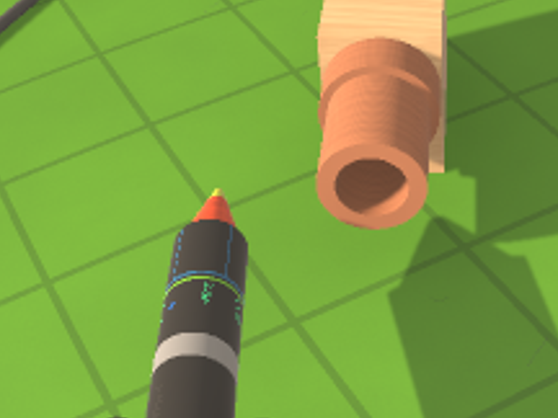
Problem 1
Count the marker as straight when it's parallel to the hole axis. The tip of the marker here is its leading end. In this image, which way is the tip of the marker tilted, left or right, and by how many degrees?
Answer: Left, 4 degrees

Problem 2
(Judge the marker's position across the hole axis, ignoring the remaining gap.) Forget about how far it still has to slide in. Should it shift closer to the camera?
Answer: Yes

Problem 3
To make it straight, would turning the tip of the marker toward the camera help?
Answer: Yes

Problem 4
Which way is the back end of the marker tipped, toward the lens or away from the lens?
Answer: Toward the lens

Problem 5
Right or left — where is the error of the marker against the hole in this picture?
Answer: Left
